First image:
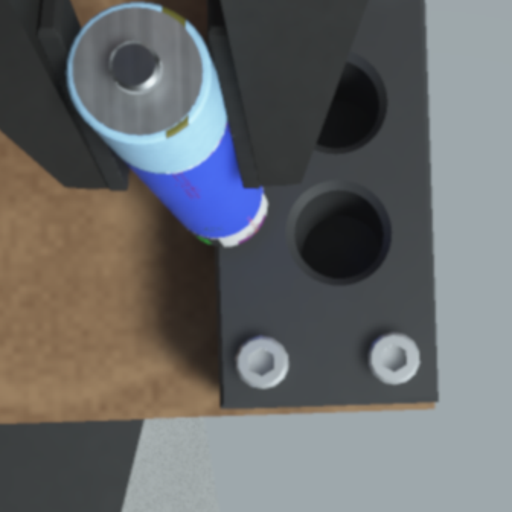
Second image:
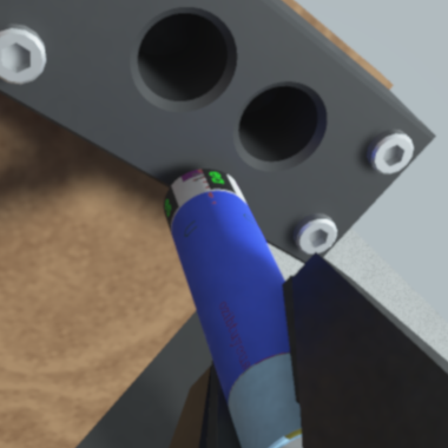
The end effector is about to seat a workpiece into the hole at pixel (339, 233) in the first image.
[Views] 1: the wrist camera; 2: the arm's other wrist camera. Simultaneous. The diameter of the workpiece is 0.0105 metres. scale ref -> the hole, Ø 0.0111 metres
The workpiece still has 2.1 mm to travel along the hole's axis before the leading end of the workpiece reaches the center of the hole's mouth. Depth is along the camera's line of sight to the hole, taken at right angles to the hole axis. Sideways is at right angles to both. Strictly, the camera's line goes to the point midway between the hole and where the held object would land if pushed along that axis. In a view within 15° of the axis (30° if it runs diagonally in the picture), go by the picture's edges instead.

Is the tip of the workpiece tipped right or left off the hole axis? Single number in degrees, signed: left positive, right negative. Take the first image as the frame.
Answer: 0

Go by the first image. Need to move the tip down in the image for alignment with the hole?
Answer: yes

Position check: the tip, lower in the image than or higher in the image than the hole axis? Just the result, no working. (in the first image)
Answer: higher

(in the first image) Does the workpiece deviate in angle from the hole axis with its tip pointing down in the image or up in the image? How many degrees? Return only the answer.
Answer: 0 degrees
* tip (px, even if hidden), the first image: (223, 203)
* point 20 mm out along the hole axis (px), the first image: (335, 195)
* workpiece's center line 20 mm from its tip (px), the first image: (194, 158)
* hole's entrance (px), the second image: (280, 128)
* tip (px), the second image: (201, 201)
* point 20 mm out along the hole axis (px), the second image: (335, 209)
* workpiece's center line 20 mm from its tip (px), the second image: (240, 295)
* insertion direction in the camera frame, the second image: [-0.26, -0.59, 0.76]
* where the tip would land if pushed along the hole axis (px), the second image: (198, 193)
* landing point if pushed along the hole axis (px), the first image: (226, 207)
